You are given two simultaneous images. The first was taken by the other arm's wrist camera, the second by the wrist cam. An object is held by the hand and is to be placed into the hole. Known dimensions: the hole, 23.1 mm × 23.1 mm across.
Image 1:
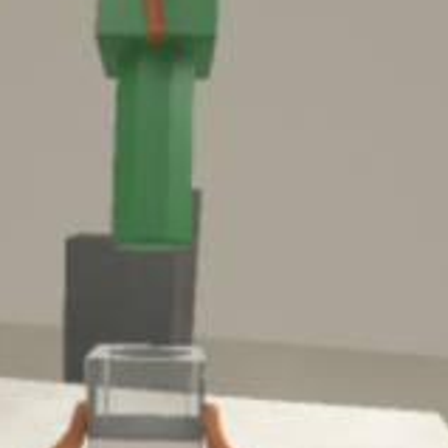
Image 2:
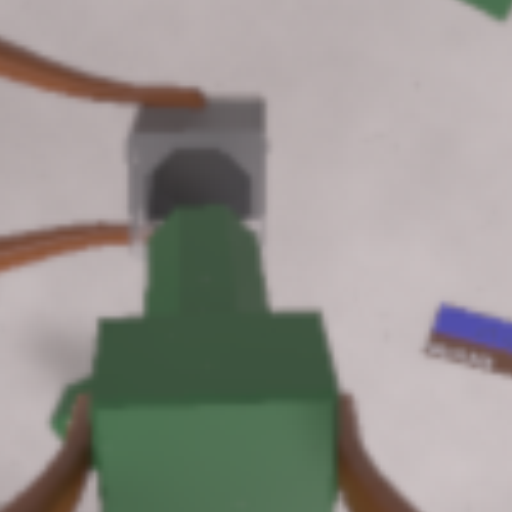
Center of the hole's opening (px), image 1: [147, 351]
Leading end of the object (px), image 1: [151, 247]
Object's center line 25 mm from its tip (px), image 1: [153, 160]
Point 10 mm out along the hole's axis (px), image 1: [148, 316]
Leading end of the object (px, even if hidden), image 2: [203, 255]
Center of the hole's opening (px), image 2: [197, 197]
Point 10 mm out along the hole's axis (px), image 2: [195, 215]
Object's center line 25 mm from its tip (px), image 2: [206, 312]
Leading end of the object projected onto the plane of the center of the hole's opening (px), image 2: [208, 198]
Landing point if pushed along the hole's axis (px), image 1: [148, 350]
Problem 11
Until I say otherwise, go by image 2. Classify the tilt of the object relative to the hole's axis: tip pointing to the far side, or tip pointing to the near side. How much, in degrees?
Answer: 1° to the far side
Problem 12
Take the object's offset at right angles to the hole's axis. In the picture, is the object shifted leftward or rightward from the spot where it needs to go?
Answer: It's shifted rightward.
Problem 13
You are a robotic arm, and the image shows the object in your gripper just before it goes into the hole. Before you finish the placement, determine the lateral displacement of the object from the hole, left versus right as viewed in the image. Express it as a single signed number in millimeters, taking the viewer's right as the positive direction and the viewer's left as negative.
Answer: +2.3 mm
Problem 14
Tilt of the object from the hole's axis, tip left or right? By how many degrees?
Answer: 3° left
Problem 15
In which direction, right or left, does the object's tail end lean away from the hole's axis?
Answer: Right
